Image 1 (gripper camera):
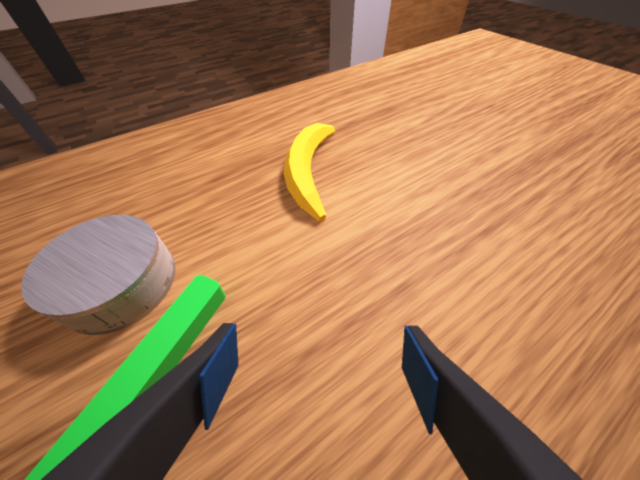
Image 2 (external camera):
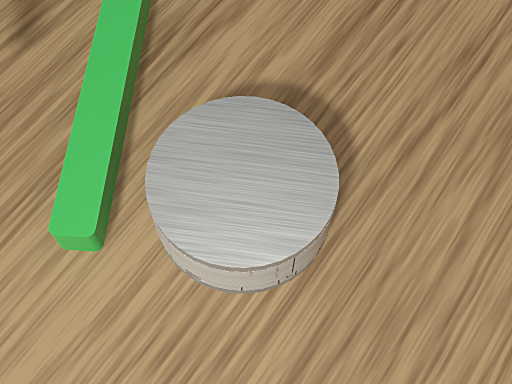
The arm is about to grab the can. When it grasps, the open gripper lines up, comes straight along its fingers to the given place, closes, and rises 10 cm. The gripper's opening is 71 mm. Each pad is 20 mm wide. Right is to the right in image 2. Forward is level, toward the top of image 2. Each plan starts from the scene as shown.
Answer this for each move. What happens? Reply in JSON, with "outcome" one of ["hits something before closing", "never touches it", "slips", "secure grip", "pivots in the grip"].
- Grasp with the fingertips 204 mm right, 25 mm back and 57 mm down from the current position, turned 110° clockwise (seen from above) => {"outcome": "hits something before closing"}
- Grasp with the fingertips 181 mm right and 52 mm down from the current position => {"outcome": "hits something before closing"}
